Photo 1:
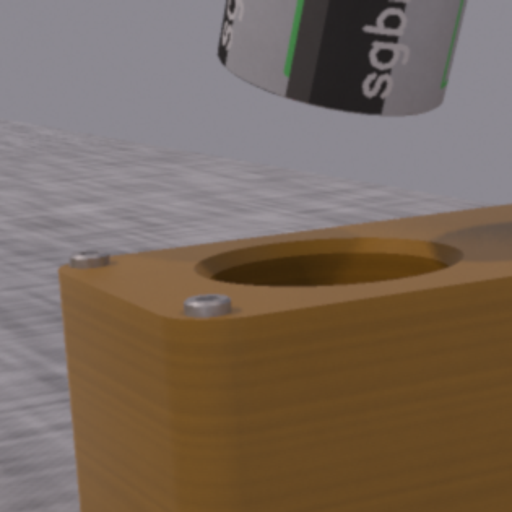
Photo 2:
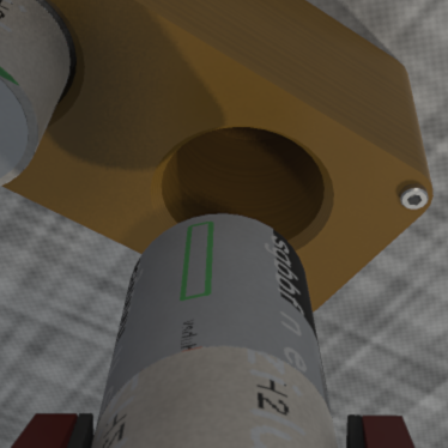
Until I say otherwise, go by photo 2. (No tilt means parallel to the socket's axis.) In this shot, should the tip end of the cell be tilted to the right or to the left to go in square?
It should be tilted to the right.
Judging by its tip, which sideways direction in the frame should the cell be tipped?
Right
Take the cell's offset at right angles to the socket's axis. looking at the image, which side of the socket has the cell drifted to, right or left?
left
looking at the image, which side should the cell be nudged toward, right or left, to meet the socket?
right
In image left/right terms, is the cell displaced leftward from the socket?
Yes
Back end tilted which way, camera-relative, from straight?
Toward the camera.
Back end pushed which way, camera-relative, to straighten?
Away from the camera.
